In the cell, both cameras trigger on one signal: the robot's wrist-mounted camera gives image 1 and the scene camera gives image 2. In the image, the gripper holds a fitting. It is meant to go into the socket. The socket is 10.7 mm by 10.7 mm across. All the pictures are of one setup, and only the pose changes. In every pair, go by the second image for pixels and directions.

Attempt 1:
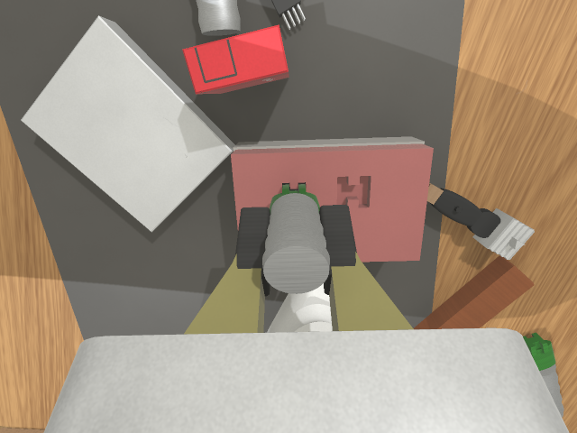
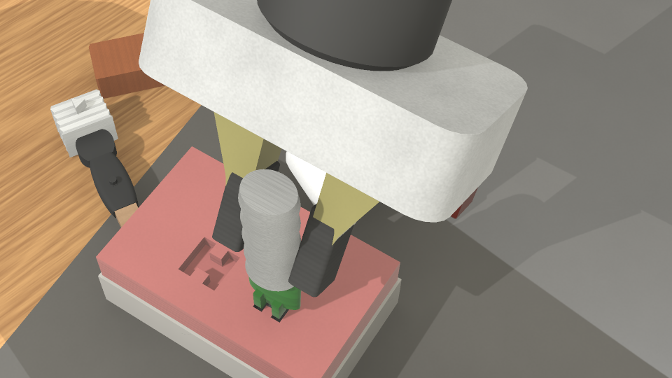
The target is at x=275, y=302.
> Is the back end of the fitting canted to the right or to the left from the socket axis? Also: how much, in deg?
0.0°

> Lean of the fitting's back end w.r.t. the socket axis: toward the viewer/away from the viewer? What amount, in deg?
0.0°
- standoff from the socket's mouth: 1 mm

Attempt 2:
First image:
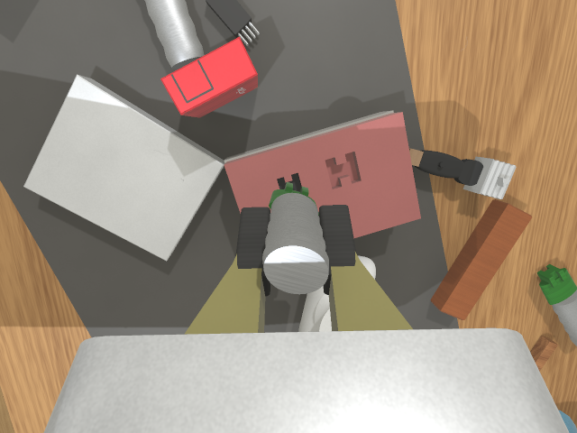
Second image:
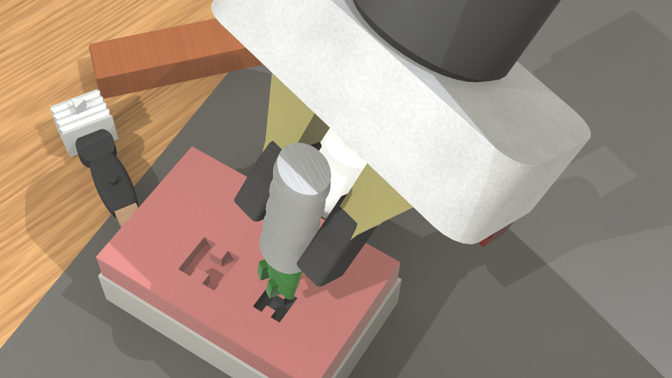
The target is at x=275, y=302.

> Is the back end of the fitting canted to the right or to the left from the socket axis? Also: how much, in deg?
right, 7.5°

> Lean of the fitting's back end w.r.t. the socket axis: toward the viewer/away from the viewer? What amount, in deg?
toward, 1.2°
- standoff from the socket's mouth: 12 mm

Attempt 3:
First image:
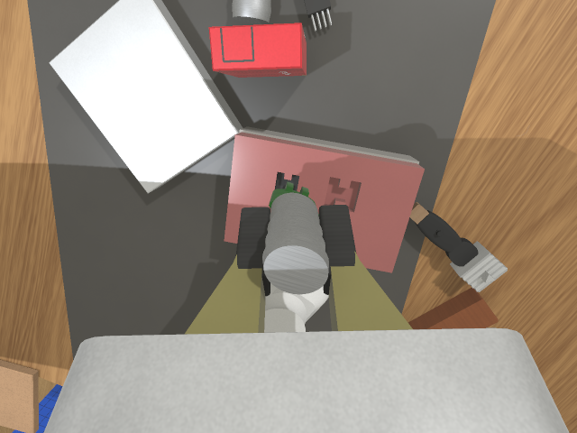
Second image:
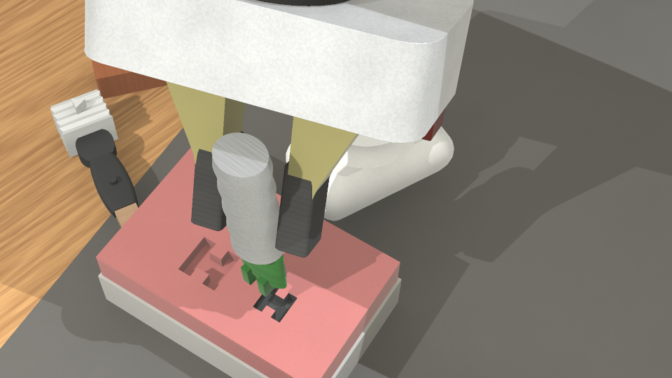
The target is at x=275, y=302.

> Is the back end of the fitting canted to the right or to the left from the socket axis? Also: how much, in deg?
left, 3.7°

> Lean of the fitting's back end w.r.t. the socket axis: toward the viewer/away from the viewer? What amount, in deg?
away, 2.9°
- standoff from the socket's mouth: 10 mm

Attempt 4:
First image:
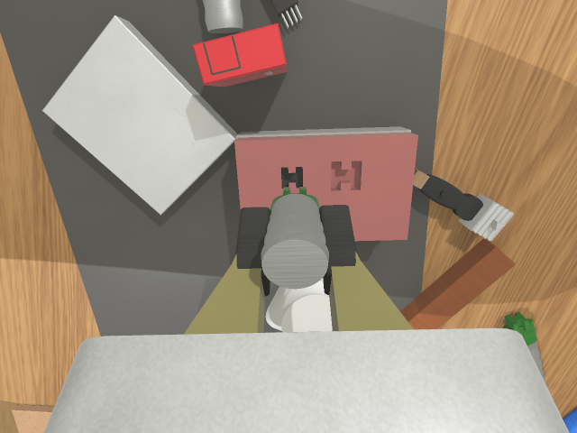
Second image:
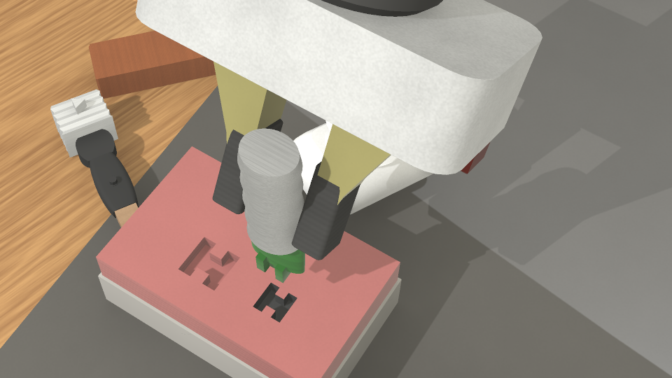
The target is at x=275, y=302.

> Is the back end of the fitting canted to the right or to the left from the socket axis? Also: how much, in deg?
left, 1.0°

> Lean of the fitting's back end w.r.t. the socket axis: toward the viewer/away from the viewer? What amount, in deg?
toward, 2.4°
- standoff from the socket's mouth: 18 mm

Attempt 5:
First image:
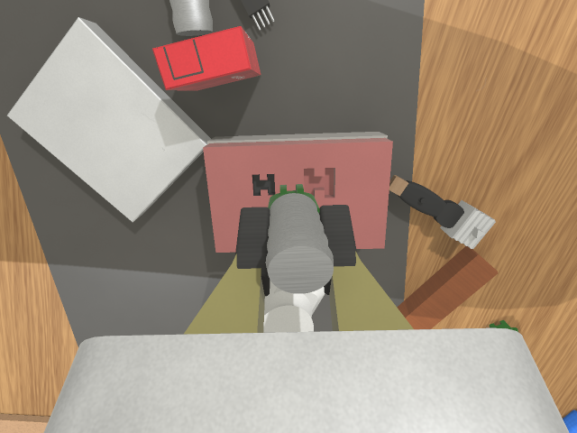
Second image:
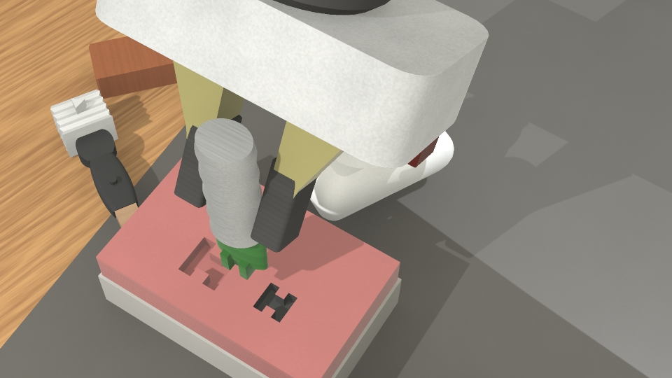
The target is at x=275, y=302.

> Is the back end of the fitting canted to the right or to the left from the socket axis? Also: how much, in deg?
left, 1.5°

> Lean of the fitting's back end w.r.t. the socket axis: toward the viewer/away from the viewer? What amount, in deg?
away, 1.3°
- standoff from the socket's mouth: 12 mm
